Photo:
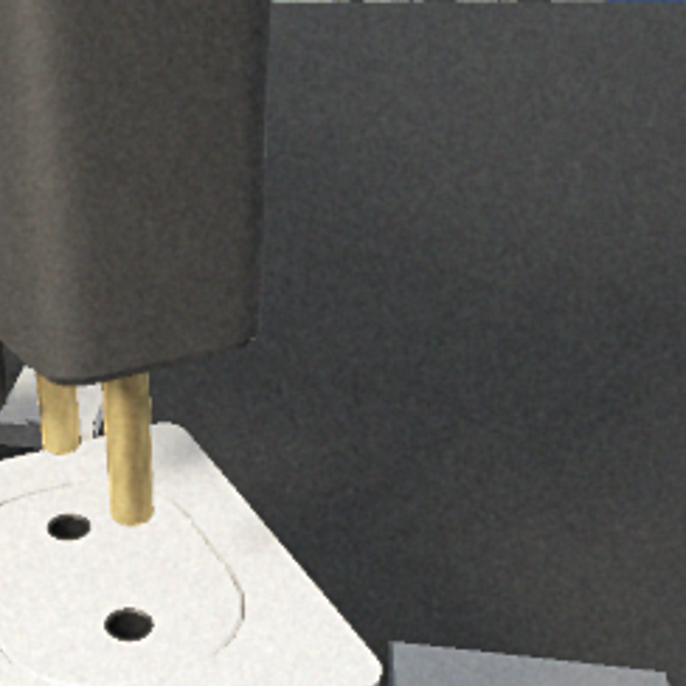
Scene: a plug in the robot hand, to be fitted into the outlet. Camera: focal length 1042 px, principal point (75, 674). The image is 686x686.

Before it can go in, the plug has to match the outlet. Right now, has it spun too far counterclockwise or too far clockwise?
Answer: counterclockwise

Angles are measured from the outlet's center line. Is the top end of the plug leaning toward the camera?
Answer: No

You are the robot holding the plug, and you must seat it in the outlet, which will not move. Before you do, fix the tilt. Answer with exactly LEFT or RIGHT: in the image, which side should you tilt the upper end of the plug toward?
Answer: RIGHT

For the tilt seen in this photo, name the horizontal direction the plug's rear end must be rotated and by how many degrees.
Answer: Right, 3°

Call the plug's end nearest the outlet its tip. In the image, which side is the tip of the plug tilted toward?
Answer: Right

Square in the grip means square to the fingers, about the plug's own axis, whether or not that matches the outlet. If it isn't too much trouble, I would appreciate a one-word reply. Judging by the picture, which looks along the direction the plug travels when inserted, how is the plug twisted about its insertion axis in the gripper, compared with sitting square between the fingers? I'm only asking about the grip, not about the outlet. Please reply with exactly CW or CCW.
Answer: CW
